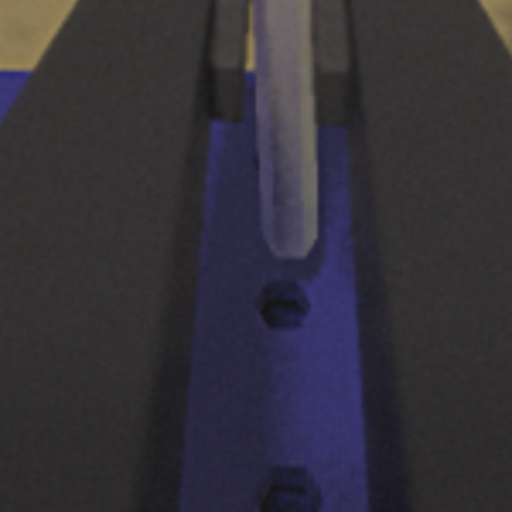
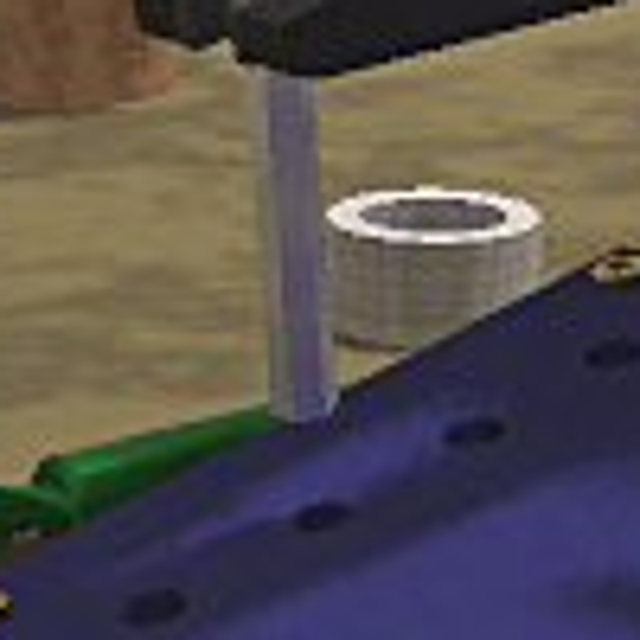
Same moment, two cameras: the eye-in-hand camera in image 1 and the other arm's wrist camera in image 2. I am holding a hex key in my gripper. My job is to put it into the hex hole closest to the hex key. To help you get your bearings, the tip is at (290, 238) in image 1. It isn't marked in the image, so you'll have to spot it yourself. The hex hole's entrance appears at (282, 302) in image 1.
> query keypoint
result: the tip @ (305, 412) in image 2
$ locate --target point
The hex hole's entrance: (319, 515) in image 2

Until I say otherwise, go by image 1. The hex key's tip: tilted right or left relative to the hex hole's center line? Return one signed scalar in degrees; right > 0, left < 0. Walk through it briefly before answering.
Tip at (290, 238)
20 mm back along its center line: (284, 66)
If it were straight, that would be at (293, 58)
The difference has a component of 8.9 px left
At about 11.51 px/mm, that's 8.9 / 11.51 = 0.8 mm
Its tail end leans asin(0.8 / 20) = 2° that way, so its tip points right
Answer: 2

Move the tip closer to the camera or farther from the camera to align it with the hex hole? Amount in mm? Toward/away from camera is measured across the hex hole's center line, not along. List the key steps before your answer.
Image 1: tip at (290, 238), hex hole at (282, 302)
Image 2: tip at (305, 412), hex hole at (319, 515)
Let g be the gap along the axis, d the offset away from image 1's camera, and s the offset to the right in image 1
s ≈ 0.6 mm
In image 1 it looks 4.9 mm out along the axis: 0.63 g + 0.78 d = 4.9
In image 2 it looks 7.9 mm out along the axis: 0.9 g - 0.25 d + 0.36 s = 7.9
Solving: g = 8.4 mm, d = -0.5 mm
Answer: farther, 0.5 mm

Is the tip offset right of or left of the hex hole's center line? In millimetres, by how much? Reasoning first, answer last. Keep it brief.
Tip at (290, 238), hex hole at (282, 302)
Gap along the axis ≈ 8.5 mm
Pushed straight in, it lands at (288, 307)
Its miss has a component of 6.3 px right
Scale that way ≈ 10.49 px/mm
Offset = 6.3 / 10.49 = 0.6 mm
Answer: right, 0.6 mm

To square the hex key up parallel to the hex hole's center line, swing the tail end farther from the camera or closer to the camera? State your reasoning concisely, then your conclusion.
If it were straight, the hex key would be seen about 42° from end-on
It's seen about 39° from end-on
Its tail end leans 42 - 39 = 3° closer to the camera, so its tip points farther from the camera
Answer: farther
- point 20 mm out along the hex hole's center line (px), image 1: (285, 132)
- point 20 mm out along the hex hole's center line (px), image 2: (284, 279)
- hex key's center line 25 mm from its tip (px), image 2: (280, 110)
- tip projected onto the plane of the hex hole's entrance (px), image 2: (320, 510)
